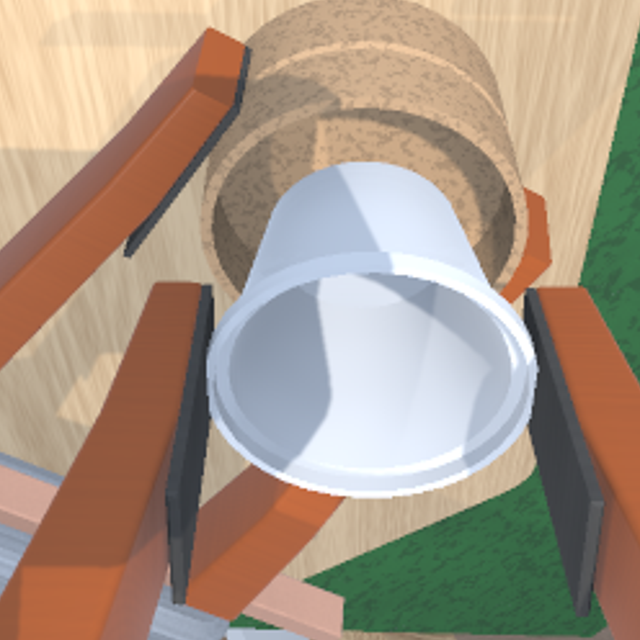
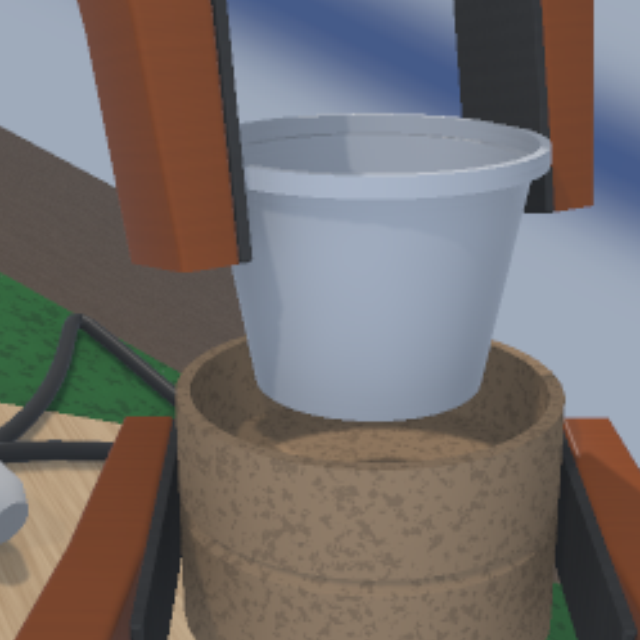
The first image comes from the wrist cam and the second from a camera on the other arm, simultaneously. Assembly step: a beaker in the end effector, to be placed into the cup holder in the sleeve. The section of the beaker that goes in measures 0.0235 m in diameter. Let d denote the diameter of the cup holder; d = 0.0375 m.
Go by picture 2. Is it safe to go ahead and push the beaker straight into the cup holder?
Yes. It's lined up and straight, so slide it straight in.
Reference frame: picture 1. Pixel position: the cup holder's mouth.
[362, 233]
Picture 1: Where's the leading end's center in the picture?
[362, 238]
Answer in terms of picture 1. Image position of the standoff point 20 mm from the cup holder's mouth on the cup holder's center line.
[367, 350]
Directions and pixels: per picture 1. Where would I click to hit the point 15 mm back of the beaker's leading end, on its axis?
[366, 323]
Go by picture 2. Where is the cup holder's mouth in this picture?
[367, 383]
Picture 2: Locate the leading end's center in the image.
[367, 375]
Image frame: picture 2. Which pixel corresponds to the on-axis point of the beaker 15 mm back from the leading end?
[369, 237]
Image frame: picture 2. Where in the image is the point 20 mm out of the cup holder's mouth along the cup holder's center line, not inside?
[369, 198]
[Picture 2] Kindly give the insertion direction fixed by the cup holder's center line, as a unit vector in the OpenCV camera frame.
[0.01, 0.96, 0.28]
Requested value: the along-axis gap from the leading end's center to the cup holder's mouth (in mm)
0.9
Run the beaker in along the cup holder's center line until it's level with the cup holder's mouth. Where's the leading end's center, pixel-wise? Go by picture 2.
[367, 383]
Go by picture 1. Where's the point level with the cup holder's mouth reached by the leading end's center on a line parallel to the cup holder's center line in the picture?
[362, 233]
